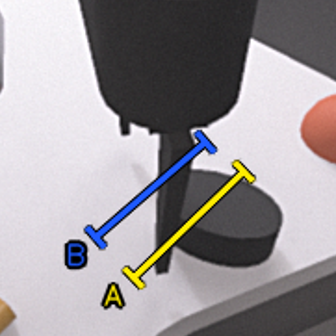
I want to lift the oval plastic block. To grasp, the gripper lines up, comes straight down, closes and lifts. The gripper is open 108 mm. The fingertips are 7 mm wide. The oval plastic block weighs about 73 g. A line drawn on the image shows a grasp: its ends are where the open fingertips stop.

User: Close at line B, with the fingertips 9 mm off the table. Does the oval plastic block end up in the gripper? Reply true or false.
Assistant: false
